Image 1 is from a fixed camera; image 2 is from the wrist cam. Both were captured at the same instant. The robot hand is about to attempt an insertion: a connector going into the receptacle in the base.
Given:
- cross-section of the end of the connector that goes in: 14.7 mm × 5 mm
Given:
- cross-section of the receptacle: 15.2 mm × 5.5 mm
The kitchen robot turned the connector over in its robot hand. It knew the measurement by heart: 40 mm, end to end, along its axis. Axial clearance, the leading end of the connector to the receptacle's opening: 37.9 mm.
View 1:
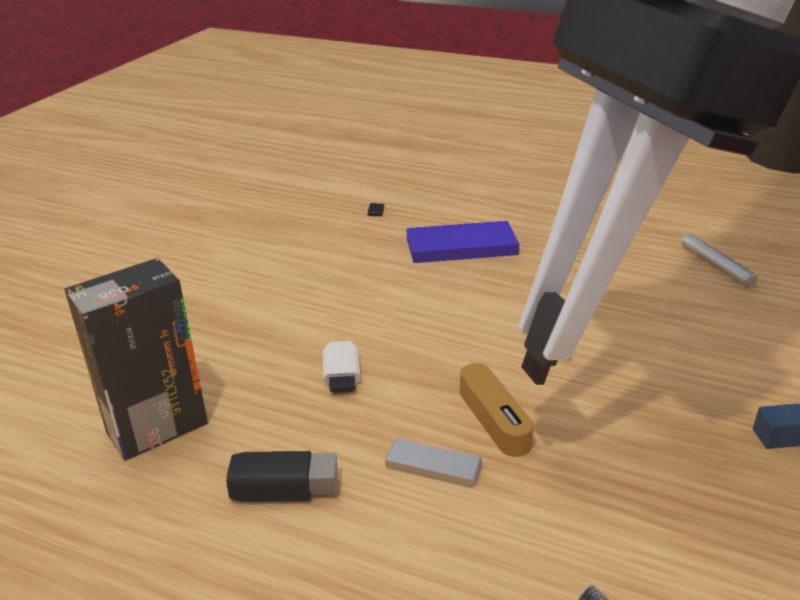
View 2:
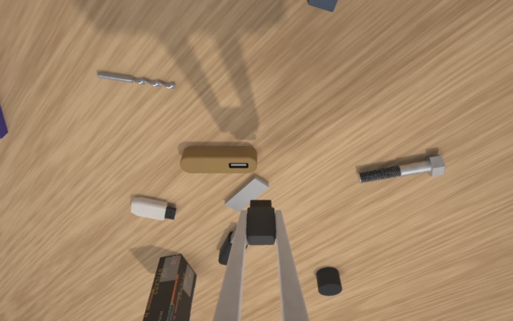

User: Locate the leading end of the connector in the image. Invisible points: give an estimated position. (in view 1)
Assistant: [532, 375]
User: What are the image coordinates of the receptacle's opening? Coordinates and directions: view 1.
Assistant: [510, 414]
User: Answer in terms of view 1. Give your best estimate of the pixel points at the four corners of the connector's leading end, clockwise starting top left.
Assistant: [519, 366], [528, 366], [545, 384], [536, 385]
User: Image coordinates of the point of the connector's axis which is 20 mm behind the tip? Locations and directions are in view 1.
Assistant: [545, 338]
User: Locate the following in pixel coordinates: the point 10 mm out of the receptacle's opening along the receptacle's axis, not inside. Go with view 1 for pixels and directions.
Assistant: [512, 399]
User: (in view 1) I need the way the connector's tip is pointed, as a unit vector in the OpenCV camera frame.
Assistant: [-0.21, 0.86, 0.46]
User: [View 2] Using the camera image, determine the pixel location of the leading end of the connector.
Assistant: [260, 202]
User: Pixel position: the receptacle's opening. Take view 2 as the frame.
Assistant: [238, 165]
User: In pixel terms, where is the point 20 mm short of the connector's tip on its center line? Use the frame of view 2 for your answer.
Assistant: [260, 220]
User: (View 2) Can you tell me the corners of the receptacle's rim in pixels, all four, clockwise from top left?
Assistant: [228, 162], [248, 162], [248, 168], [229, 168]
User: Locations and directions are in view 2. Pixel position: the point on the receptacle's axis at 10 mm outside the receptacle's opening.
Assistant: [237, 174]
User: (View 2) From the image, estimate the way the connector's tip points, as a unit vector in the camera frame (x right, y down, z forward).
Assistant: [0.00, -0.43, 0.90]
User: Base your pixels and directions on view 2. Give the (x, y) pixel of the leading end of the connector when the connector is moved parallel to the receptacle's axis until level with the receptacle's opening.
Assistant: [260, 166]
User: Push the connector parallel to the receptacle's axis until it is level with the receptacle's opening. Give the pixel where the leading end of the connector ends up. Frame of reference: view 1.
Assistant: [526, 437]
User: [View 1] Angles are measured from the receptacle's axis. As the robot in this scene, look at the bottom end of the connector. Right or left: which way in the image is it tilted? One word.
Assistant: left
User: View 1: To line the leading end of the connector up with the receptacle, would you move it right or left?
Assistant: Left
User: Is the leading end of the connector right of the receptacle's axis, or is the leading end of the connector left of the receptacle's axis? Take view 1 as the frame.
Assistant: Right
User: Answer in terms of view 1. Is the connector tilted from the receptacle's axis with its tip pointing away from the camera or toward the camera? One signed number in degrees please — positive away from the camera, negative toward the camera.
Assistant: -7
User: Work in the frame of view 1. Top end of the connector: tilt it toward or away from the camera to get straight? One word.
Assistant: toward
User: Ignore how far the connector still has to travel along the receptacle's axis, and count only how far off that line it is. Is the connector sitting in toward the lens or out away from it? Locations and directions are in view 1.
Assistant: in
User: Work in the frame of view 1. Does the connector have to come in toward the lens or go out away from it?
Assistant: out
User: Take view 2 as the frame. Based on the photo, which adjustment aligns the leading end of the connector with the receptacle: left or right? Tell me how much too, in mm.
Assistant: 17.3 mm left
